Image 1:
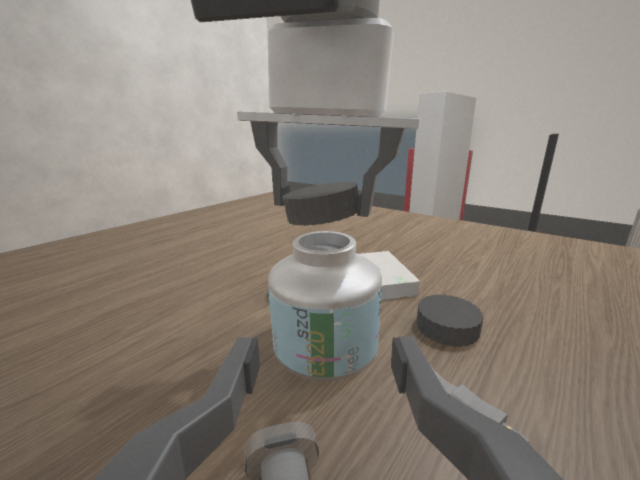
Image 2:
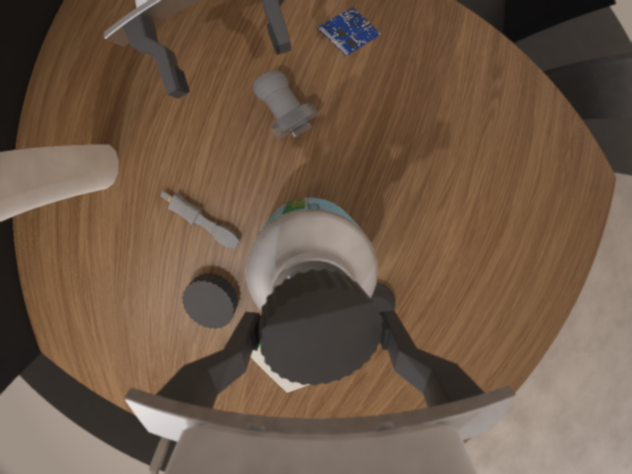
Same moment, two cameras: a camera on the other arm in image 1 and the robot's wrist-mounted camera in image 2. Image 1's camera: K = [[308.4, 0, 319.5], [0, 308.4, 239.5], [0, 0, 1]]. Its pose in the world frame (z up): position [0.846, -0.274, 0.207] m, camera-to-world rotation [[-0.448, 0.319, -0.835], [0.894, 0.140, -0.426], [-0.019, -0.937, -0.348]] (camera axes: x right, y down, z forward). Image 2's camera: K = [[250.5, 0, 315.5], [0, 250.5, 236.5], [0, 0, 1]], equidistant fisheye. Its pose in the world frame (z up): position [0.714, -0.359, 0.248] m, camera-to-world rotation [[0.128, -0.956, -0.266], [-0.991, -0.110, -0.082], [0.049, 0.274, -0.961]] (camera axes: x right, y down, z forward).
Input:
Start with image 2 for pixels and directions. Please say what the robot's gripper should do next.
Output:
Tilt the held piece's tail end 9° to the left, pivoting on its leading end. Then push it straight on.
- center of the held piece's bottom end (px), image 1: (323, 214)
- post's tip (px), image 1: (324, 240)
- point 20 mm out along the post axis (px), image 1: (323, 216)
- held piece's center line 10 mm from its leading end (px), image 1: (321, 201)
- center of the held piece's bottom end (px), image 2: (315, 320)
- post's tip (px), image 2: (314, 298)
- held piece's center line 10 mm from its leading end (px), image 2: (320, 331)
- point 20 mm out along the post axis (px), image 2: (315, 318)
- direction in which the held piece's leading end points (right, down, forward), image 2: [-0.20, -0.26, 0.94]
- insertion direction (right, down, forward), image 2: [-0.05, -0.27, 0.96]
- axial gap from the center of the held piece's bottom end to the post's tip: 21.6 mm
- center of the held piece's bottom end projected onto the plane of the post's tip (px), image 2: (314, 299)
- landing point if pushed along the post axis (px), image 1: (324, 240)

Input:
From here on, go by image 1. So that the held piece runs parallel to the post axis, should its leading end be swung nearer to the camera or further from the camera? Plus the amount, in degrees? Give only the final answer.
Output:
2° further
